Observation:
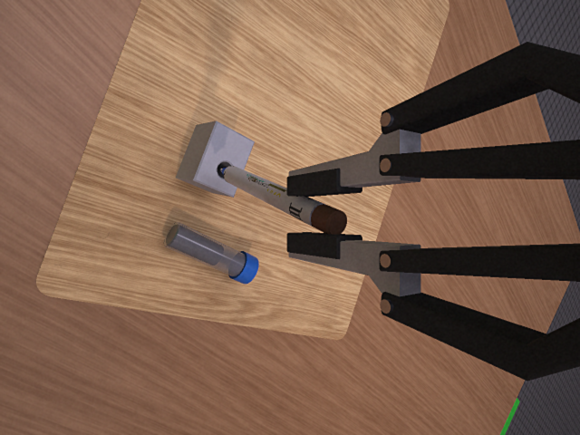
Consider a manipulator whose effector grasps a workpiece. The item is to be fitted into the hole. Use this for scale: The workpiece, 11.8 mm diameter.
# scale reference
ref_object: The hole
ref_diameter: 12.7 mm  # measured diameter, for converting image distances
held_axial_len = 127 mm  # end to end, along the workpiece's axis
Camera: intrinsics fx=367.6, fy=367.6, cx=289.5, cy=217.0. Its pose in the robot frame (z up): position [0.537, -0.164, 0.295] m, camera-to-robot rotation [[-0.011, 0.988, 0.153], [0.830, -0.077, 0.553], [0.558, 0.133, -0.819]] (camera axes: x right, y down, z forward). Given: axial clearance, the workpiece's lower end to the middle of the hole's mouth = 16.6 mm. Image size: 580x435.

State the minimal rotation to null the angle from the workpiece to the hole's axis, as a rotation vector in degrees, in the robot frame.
[-1, -9, 0]
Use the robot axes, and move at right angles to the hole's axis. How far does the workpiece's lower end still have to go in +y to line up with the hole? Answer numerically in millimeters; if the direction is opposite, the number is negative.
10.5
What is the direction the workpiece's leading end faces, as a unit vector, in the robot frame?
[-0.16, 0.01, -0.99]
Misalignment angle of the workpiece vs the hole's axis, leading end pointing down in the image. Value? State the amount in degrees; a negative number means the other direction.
-9
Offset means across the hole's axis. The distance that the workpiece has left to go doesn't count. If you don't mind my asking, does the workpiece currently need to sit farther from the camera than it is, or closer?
farther
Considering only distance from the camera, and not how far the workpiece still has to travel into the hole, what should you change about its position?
Move it farther from the camera
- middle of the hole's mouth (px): (225, 170)
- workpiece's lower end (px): (221, 169)
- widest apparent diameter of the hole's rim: 17 px
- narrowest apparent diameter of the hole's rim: 16 px
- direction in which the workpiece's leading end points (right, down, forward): [-0.54, -0.29, 0.79]
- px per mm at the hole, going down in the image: 1.3
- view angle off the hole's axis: 24 deg
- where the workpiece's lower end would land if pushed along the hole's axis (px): (212, 169)
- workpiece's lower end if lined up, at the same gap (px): (235, 170)
